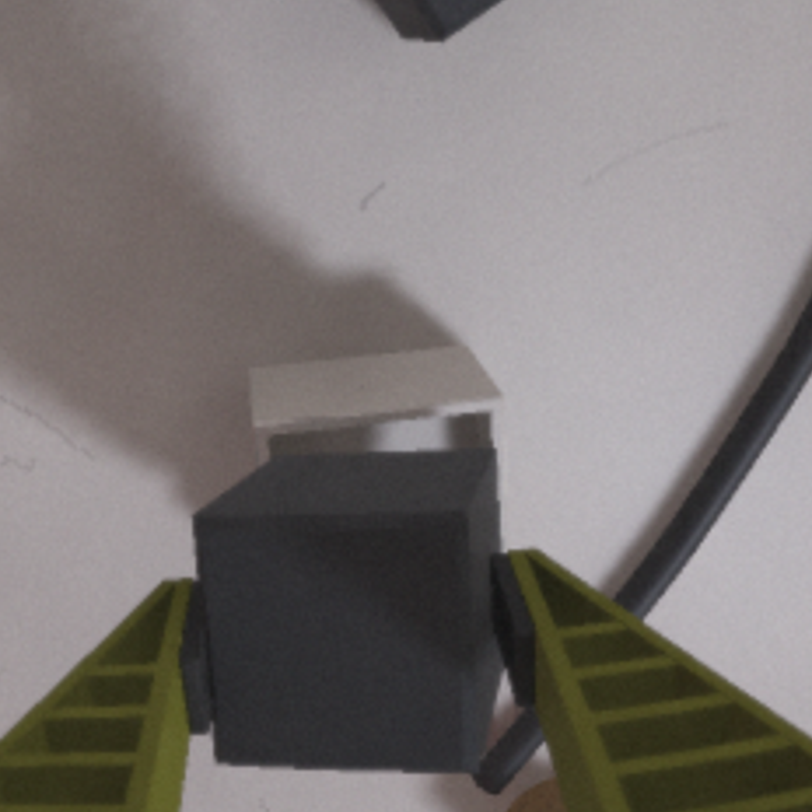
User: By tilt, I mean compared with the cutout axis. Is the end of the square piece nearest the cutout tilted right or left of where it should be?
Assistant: right
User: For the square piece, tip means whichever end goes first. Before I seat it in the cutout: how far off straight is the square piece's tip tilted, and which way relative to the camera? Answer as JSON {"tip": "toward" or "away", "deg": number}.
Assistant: {"tip": "away", "deg": 14}
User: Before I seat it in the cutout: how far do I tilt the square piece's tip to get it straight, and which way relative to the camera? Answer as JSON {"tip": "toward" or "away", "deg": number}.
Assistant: {"tip": "toward", "deg": 14}
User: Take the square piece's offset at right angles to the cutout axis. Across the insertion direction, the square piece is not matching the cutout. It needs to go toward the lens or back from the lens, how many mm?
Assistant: Toward the lens, 0.8 mm.
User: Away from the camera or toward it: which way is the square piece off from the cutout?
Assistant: away
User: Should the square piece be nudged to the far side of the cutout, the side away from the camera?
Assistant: No
